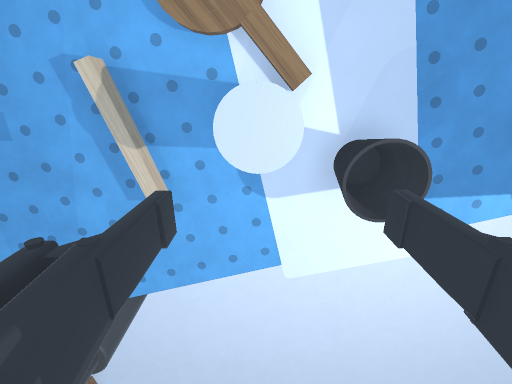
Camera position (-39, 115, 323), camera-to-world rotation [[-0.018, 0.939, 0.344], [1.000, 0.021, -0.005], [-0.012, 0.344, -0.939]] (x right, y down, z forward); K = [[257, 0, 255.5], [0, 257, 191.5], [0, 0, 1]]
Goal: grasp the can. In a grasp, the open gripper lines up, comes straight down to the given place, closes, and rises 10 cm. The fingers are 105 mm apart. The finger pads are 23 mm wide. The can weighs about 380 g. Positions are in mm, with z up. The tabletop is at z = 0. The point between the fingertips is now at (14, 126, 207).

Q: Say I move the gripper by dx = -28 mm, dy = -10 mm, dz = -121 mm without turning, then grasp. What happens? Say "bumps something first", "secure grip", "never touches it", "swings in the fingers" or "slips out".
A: secure grip
